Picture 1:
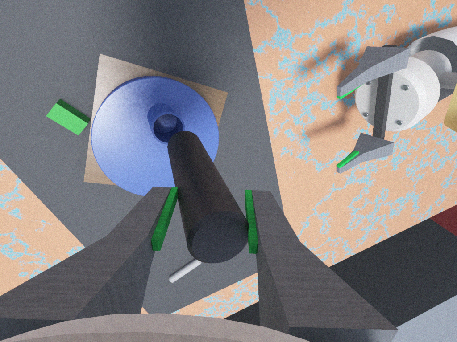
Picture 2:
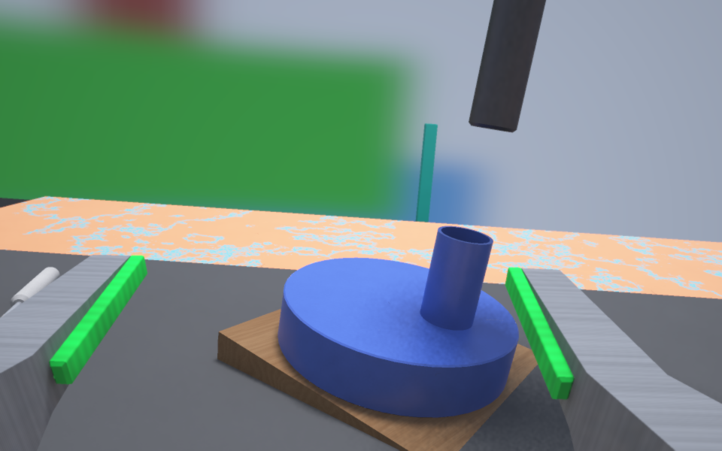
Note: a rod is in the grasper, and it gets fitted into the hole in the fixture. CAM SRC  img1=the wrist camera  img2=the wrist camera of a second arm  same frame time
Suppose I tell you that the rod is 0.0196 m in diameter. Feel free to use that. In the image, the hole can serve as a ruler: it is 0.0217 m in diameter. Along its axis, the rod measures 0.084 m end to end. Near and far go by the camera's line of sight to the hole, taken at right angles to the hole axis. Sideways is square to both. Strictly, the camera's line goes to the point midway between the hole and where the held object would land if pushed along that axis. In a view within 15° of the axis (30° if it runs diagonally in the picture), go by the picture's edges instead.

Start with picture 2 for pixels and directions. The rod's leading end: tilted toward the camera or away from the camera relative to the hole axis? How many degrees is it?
4° toward
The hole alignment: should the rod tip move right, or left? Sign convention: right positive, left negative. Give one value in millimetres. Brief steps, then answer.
Leading end at [491, 129], hole at [465, 234]
Gap along the axis ≈ 46.9 mm
Pushed straight in, it lands at [466, 236]
Its miss has a component of 1.5 px right
Scale that way ≈ 2.33 px/mm
Offset = 1.5 / 2.33 = 0.6 mm
Final answer: -0.6
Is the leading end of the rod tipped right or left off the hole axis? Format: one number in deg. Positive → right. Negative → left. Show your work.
Leading end at [491, 129]
30 mm back along its center line: [508, 53]
If it were straight, that would be at [509, 52]
The difference has a component of 1.2 px left
At about 2.59 px/mm, that's 1.2 / 2.59 = 0.5 mm
Its rear end leans asin(0.5 / 30) = 1° that way, so its leading end points right
Final answer: 1
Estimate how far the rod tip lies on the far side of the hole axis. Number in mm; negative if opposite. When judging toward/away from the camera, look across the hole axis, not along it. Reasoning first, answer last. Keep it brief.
Picture 2: leading end at [491, 129], hole at [465, 234]
Picture 1: leading end at [184, 146], hole at [168, 128]
Let g be the gap along the axis, d the offset away from picture 2's camera, and s the offset to the right in picture 2
s ≈ 0.7 mm
In picture 2 it looks 44.6 mm out along the axis: 0.97 g + 0.26 d = 44.6
In picture 1 it looks 2.9 mm across the axis (right is positive): -0.94 d + 0.33 s = 2.9
Solving: g = 46.7 mm, d = -2.8 mm
Final answer: -2.8
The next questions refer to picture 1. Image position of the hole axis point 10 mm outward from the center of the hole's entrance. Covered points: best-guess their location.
[170, 132]
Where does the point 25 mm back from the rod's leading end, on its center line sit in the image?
[190, 163]
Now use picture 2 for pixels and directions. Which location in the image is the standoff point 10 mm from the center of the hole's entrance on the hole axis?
[470, 213]
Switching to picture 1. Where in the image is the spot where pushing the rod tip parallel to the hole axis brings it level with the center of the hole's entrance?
[172, 127]
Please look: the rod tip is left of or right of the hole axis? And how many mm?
2.9 mm right
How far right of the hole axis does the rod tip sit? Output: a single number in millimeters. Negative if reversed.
2.9
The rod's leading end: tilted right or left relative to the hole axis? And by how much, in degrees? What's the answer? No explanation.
4° right
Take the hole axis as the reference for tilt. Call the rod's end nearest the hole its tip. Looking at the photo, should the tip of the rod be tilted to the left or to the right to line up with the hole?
To the left.
